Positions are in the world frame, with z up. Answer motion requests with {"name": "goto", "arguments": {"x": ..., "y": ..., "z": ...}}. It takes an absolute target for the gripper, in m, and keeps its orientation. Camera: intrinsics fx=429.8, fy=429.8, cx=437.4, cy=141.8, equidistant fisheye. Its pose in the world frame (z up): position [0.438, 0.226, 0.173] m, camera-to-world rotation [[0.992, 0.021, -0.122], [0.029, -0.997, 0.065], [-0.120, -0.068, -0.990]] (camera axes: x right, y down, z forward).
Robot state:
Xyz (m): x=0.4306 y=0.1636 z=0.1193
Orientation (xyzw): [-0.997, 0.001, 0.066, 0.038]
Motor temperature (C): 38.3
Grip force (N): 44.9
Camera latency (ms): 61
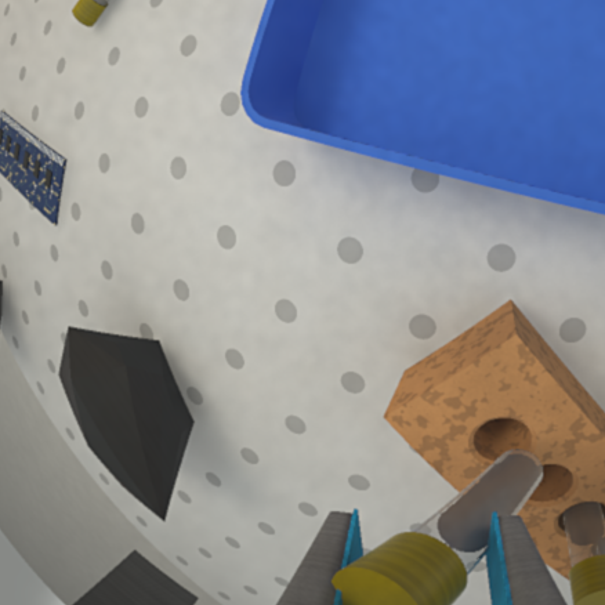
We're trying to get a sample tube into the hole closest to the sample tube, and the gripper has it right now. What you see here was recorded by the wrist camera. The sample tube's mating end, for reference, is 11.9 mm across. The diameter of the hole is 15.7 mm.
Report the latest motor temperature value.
38.3 C
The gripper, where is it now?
x=0.4306 y=0.1636 z=0.1193
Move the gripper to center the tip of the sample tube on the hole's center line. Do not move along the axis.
{"name": "goto", "arguments": {"x": 0.4266, "y": 0.1634, "z": 0.1193}}
